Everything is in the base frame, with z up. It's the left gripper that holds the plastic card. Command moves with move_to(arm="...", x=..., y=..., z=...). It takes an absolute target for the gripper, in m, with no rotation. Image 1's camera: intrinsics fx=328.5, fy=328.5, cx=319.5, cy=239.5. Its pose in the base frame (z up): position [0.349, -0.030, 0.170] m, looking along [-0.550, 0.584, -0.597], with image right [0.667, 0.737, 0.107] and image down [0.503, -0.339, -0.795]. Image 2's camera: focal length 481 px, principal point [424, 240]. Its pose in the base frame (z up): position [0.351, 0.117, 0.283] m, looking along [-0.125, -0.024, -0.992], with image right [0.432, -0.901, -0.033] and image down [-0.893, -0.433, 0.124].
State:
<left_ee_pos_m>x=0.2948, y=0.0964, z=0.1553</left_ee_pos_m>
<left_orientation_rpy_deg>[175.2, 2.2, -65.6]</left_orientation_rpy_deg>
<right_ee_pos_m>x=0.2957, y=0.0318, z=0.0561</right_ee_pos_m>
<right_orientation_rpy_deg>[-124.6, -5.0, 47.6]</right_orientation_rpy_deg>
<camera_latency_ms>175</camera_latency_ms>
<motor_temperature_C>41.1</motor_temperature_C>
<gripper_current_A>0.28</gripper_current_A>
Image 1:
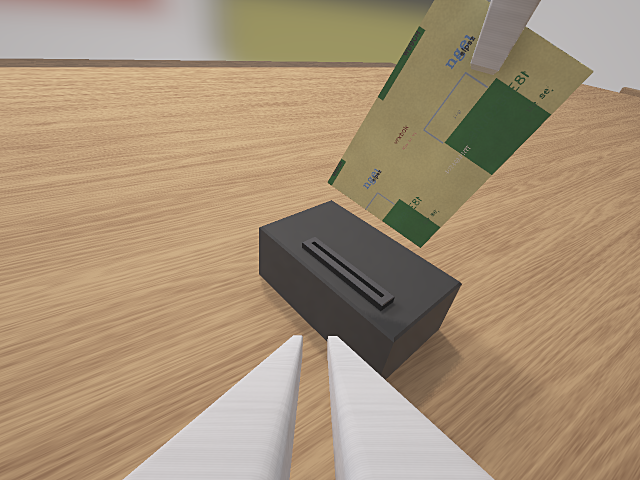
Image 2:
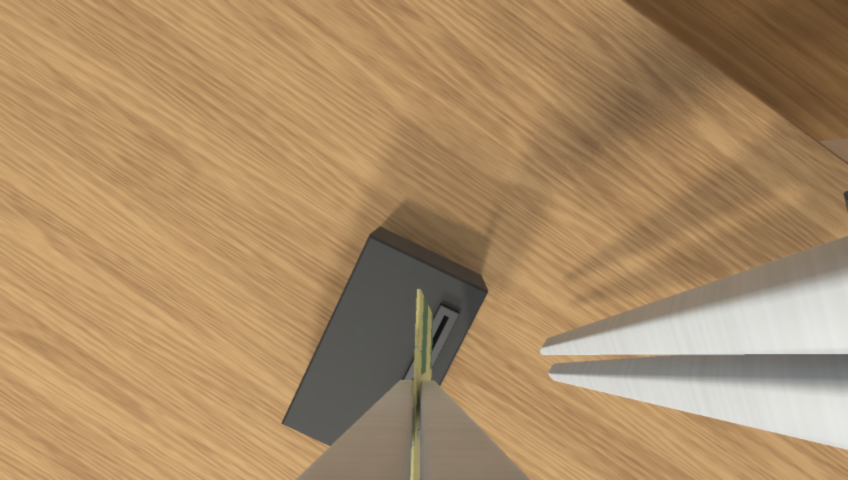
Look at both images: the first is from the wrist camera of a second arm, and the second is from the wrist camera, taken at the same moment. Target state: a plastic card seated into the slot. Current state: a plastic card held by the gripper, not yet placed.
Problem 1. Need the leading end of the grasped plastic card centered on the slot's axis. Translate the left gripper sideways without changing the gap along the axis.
move_to(arm="left", x=0.2844, y=0.0965, z=0.1553)
